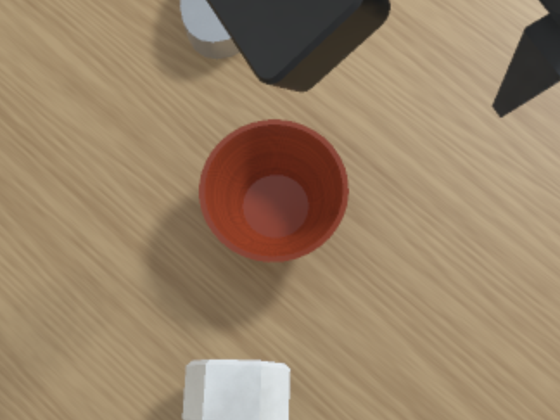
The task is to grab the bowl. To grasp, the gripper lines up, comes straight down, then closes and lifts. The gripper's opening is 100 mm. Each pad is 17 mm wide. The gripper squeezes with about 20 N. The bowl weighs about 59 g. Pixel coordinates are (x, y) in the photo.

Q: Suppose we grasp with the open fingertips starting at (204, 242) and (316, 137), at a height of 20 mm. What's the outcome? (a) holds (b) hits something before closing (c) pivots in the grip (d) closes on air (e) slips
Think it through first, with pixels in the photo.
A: Way in: clear.
The fingers overlap it by 20 mm from their tips.
Width at the pads: 90 mm
Once gripped, the pads press on it about 5° from head-on.
Weight: about 59 g
Center of mass: (275, 199), 11 mm horizontally from the middle of where it's gripped
The pads can hold that.
Answer: a
